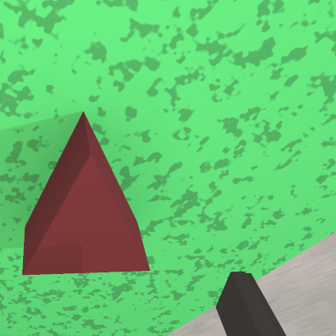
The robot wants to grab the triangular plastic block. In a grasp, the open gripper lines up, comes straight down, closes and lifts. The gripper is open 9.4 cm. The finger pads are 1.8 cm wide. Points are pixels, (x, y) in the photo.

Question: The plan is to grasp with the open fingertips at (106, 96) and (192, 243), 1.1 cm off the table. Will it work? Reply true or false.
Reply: false
